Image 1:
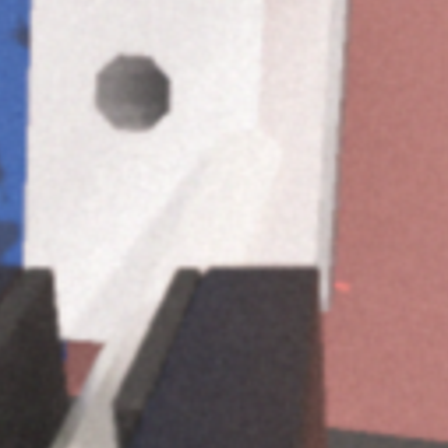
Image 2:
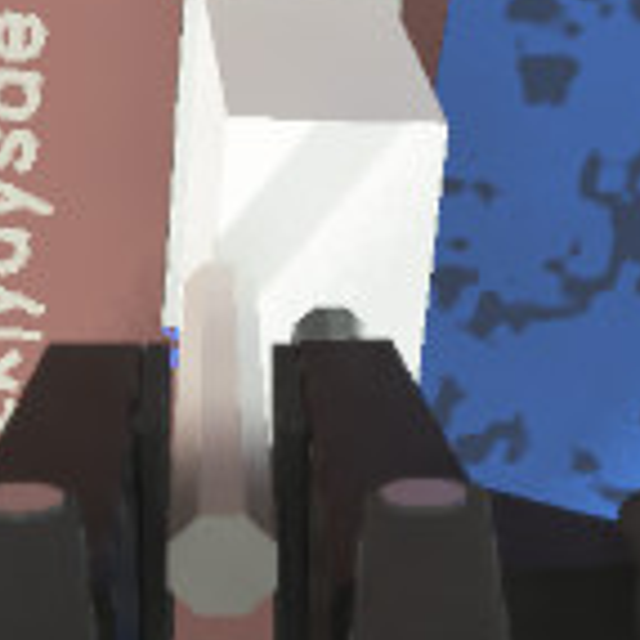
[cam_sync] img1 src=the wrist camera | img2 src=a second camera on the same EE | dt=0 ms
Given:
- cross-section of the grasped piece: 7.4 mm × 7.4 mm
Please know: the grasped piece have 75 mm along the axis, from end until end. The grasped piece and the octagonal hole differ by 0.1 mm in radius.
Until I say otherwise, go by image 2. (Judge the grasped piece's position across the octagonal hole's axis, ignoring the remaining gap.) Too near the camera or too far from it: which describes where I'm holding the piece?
Too near the camera.
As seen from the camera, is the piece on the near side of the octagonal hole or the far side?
near
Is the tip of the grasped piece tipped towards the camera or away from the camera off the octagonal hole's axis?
Away
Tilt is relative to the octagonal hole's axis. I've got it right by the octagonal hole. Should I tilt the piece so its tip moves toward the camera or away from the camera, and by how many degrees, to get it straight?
Tip toward the camera, 14°
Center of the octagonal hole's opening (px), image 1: [132, 93]
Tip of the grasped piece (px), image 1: [245, 165]
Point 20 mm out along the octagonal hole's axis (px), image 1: [70, 98]
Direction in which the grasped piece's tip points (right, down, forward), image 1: [0.00, -0.40, 0.92]
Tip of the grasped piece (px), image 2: [219, 296]
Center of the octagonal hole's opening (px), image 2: [327, 338]
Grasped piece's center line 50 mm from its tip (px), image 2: [221, 451]
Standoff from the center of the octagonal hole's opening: 2.3 mm
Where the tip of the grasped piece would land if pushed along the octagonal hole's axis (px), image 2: [218, 286]
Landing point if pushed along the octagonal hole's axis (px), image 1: [250, 164]
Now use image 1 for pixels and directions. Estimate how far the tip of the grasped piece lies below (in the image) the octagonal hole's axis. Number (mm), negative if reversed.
+6.9
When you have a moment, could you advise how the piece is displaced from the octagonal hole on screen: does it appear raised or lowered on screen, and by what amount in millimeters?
Lowered, 6.9 mm
